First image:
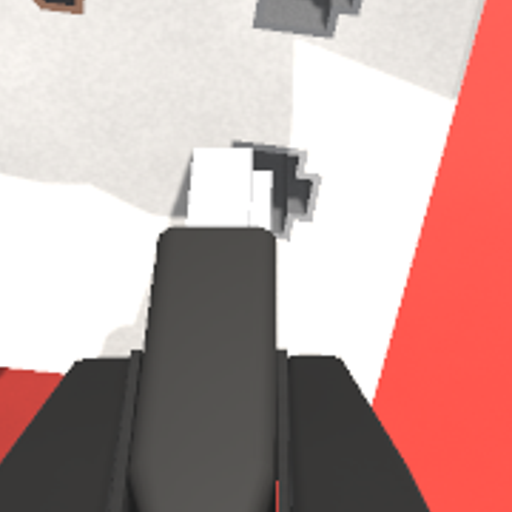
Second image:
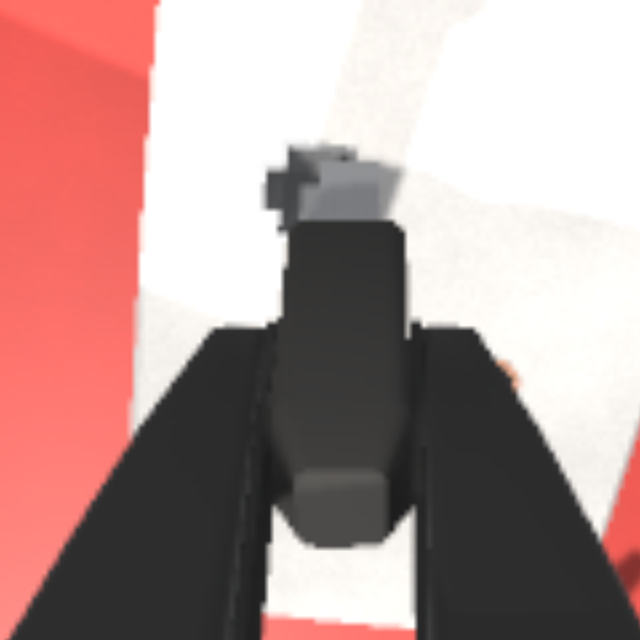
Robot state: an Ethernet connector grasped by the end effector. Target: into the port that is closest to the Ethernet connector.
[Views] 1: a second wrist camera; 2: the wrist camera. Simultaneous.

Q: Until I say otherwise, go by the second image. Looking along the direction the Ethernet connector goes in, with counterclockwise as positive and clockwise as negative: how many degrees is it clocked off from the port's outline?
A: 9°
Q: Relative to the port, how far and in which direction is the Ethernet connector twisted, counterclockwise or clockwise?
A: It's twisted 9° counterclockwise.
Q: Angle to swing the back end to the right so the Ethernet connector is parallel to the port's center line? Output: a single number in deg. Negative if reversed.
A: 0
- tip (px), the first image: [224, 185]
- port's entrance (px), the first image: [261, 191]
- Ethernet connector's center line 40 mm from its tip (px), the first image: [205, 472]
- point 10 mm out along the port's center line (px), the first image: [260, 250]
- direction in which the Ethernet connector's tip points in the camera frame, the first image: [-0.01, -0.50, 0.87]
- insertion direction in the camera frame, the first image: [-0.01, -0.50, 0.87]
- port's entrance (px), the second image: [313, 194]
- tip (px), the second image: [350, 202]
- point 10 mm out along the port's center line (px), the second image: [309, 241]
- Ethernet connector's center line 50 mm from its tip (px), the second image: [340, 506]
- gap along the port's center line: 0.2 mm
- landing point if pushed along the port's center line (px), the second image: [350, 202]
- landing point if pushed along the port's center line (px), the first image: [224, 184]
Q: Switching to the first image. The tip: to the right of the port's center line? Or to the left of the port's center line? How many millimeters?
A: left, 4.4 mm
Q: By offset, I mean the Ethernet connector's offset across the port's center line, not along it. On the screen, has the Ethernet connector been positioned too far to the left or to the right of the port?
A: It has been positioned too far to the left.
